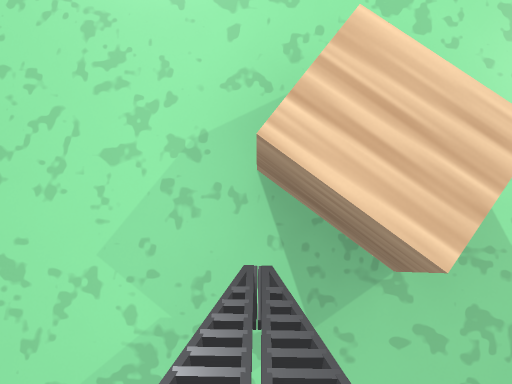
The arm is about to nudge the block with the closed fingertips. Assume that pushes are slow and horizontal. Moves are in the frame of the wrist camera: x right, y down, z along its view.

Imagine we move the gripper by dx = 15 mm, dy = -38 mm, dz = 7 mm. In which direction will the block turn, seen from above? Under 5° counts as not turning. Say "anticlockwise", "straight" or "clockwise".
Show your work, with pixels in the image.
The push goes from (257, 270) to (307, 140).
In the image, it goes mostly up.
The center of mass is at (378, 151).
The push's line passes left of the center of mass.
Pushing up, left of the center of mass, turns it clockwise.
Answer: clockwise
